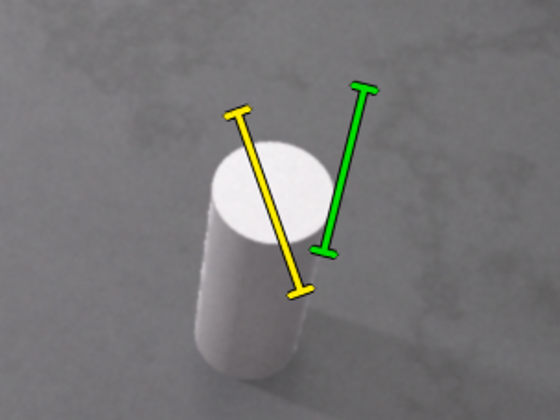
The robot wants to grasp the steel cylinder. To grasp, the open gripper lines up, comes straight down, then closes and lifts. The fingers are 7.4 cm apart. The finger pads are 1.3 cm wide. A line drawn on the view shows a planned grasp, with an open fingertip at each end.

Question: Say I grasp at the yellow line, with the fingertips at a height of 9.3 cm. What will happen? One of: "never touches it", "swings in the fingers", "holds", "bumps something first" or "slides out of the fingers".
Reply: holds
